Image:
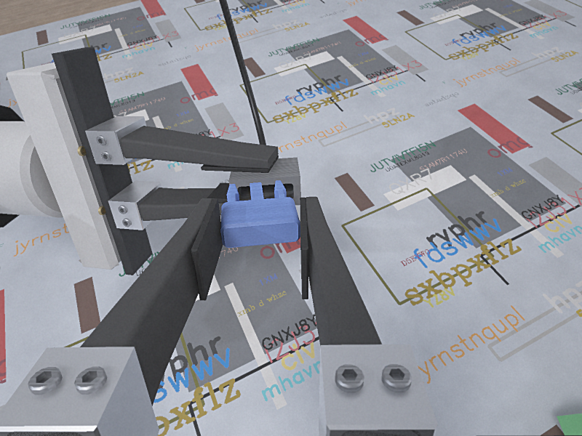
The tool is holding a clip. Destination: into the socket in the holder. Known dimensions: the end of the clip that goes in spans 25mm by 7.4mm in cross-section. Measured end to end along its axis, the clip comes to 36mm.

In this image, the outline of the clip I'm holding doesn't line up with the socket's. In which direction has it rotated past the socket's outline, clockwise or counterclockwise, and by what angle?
Clockwise, 2°.
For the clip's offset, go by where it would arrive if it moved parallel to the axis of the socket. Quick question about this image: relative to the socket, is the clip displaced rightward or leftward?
It's displaced leftward.
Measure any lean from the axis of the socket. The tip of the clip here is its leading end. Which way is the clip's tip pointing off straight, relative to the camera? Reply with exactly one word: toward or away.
toward
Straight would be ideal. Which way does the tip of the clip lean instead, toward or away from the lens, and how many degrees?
Toward the lens, 2°
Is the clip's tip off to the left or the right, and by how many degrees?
The left, 6°
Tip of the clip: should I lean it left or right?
Right.
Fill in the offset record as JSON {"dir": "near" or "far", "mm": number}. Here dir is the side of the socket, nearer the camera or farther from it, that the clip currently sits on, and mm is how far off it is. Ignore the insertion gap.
{"dir": "near", "mm": 4.5}
